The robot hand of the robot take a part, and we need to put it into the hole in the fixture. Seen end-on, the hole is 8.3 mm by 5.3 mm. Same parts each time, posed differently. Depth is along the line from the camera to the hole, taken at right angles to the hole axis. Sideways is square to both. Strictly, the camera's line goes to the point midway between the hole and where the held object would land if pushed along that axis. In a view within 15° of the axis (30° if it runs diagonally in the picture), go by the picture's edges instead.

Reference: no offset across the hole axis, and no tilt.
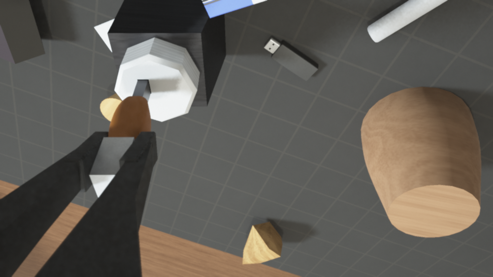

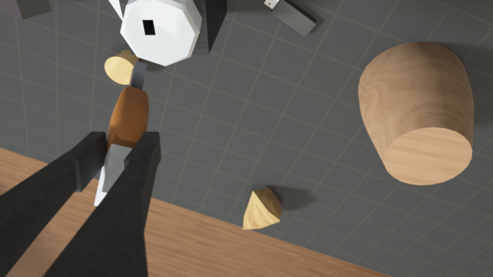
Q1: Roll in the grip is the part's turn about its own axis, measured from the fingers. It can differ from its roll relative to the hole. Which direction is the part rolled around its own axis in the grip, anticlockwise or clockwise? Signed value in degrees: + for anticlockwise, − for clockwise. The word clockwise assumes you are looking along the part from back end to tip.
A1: -27

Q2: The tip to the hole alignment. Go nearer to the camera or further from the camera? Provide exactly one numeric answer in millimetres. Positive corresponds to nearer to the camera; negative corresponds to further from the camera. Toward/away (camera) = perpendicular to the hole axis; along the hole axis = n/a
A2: +3

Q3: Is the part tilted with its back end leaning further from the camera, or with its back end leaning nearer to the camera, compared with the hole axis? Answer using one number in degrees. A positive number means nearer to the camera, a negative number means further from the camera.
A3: -17

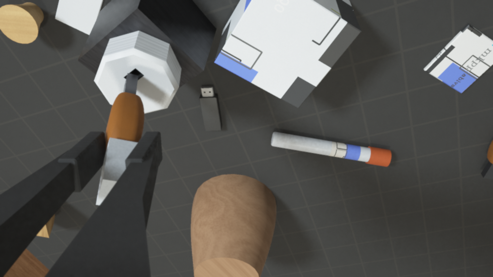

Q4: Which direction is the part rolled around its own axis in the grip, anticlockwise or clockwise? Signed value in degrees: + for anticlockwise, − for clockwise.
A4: -23

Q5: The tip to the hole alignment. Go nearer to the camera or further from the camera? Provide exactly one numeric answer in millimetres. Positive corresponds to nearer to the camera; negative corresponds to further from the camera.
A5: +1

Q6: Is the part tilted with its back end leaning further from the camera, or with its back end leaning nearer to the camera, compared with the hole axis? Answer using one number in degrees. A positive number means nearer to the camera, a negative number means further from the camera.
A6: -2

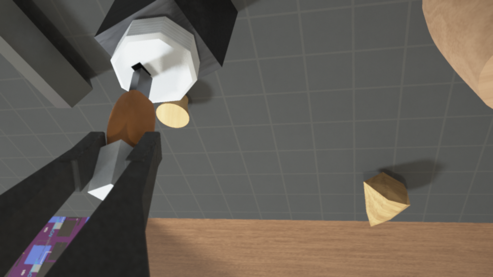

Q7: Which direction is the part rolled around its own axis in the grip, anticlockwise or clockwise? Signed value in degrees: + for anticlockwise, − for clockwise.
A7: +31

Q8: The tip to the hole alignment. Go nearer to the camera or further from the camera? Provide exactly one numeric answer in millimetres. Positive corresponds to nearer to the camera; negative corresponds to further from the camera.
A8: +1

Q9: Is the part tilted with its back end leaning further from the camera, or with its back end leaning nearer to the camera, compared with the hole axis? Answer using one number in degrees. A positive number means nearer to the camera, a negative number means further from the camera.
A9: -10

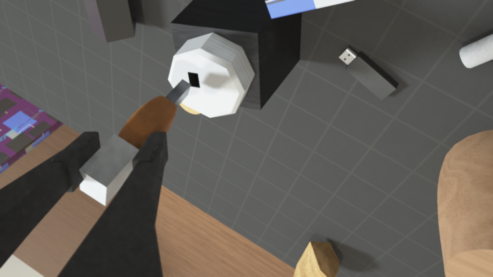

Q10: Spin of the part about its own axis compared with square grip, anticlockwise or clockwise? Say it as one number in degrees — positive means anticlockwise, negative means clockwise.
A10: -20

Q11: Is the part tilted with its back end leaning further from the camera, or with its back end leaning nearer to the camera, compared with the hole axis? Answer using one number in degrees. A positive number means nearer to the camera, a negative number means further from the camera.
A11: -8

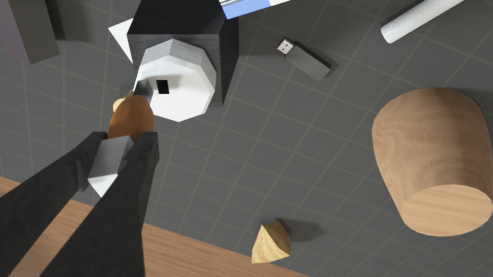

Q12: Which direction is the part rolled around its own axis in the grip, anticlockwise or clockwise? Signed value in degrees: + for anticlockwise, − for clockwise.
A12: +14

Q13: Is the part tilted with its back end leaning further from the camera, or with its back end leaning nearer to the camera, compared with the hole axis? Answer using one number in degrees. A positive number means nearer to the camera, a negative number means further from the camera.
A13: -1
